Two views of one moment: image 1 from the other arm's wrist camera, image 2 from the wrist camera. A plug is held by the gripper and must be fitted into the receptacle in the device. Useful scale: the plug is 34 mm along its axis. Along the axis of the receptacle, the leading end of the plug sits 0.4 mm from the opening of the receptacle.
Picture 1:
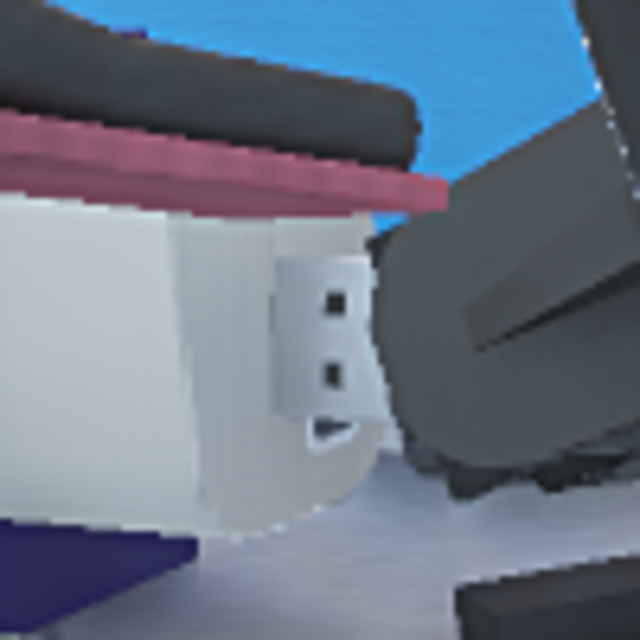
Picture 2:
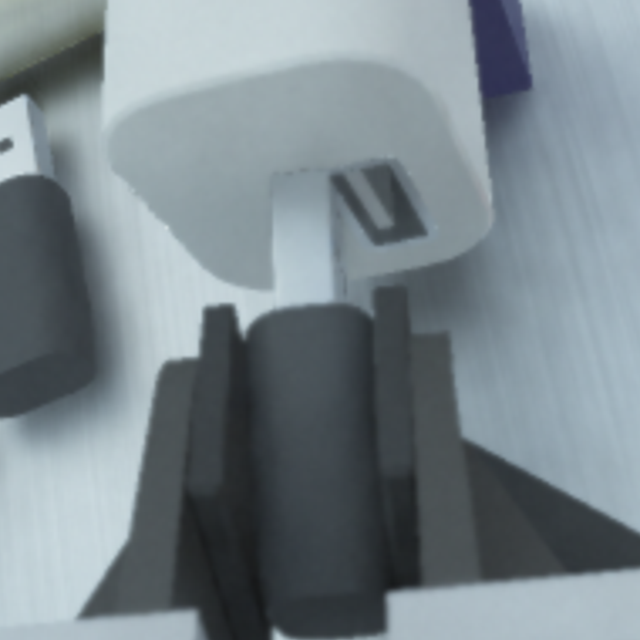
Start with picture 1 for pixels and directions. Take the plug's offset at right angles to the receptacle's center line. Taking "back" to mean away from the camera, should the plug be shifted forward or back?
back
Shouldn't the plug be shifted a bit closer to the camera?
No
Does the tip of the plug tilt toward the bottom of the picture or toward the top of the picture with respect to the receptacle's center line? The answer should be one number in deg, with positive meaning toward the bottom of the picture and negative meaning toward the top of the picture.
0
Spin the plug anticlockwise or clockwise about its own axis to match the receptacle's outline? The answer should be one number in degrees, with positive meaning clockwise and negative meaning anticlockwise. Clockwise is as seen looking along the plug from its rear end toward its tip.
-12
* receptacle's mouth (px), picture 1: (326, 356)
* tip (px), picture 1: (288, 336)
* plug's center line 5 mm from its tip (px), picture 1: (343, 339)
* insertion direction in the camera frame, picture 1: [-0.87, -0.06, 0.49]
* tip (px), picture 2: (308, 208)
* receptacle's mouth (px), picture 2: (381, 206)
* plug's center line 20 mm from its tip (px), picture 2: (322, 441)
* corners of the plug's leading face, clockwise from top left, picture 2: (268, 172), (327, 165), (344, 241), (291, 247)
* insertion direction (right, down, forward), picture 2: [-0.08, -0.95, 0.29]
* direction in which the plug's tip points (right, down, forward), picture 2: [-0.09, -0.95, 0.30]
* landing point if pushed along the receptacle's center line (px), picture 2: (308, 204)
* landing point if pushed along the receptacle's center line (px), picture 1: (283, 336)
